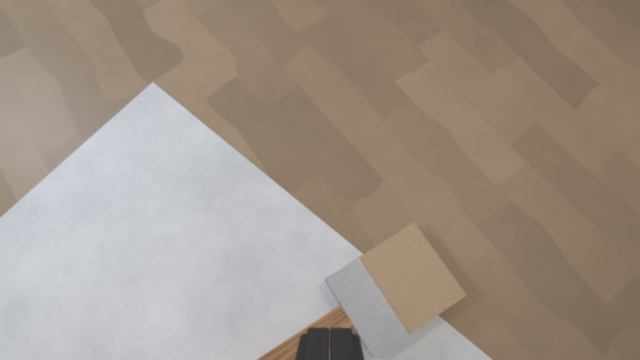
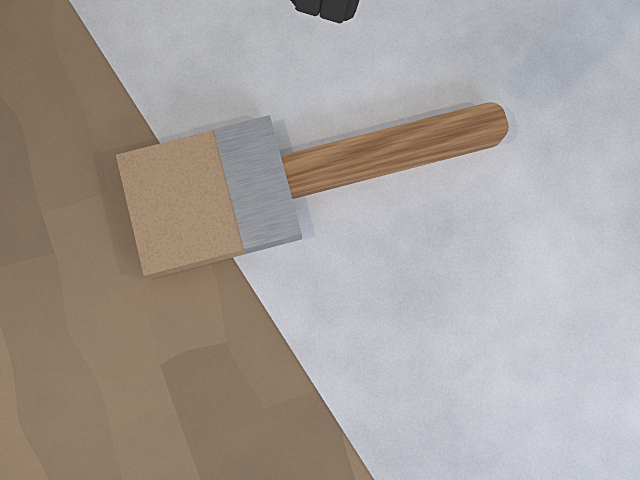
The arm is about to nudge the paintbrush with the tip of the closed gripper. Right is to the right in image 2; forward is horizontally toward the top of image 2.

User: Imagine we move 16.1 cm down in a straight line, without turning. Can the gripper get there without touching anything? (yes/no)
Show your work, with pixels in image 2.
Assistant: Path of the gripper's tip: [322, 9] to [319, 165]
Height above the table: 15.6 cm to -0.6 cm
After 14.2 cm, a finger hits the paintbrush at [317, 146].
Answer: no
